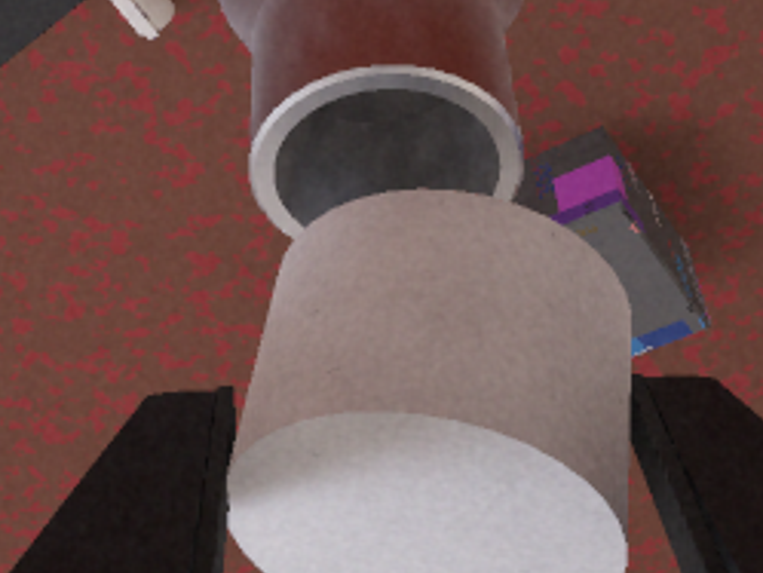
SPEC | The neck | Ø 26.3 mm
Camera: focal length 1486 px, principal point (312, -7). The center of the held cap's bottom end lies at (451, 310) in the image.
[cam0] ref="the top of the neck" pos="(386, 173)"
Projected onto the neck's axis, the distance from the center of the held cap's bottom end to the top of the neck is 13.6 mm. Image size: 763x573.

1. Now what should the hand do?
Tilt the held cap's back end 11 degrees to the right, pivoting on its leading end. Shift the held cap 4.8 mm to the left and 4.3 mm nearer to the camera. Then push it straight on.
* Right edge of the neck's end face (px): (519, 162)
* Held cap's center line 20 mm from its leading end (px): (423, 509)
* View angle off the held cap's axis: 51 degrees
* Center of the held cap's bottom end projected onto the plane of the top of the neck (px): (439, 200)
